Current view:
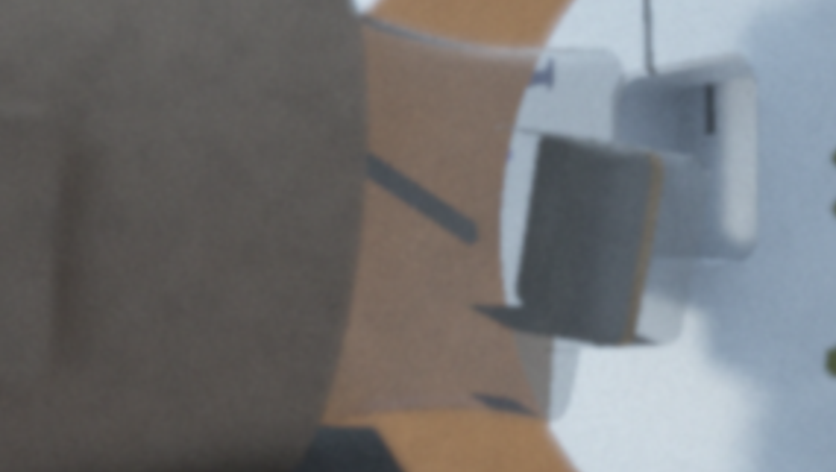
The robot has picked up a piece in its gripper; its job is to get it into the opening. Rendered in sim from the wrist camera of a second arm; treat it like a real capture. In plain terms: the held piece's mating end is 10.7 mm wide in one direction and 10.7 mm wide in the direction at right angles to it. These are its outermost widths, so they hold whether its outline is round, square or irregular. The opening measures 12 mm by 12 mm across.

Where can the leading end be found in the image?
[639, 237]
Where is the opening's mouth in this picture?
[679, 164]
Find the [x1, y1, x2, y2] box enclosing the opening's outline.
[613, 55, 751, 266]
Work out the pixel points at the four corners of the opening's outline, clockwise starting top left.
[614, 79], [750, 55], [751, 266], [613, 258]
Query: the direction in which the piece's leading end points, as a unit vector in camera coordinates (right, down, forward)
[0.93, 0.06, 0.35]
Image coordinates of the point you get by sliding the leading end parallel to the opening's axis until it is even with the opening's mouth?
[674, 238]
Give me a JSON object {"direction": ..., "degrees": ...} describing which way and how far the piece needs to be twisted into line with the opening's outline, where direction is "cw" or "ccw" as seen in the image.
{"direction": "ccw", "degrees": 11}
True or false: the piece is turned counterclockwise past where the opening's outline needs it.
False
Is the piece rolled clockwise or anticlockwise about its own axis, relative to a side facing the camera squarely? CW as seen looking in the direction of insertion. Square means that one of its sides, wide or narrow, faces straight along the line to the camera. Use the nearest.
Clockwise
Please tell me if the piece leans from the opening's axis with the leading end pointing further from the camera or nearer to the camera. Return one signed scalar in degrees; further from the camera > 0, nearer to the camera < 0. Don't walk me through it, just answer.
-2
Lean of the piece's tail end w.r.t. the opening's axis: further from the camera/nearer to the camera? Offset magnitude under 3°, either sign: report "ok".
ok
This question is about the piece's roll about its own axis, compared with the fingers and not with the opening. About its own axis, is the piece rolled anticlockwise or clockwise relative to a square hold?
Clockwise
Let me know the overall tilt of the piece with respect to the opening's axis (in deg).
2
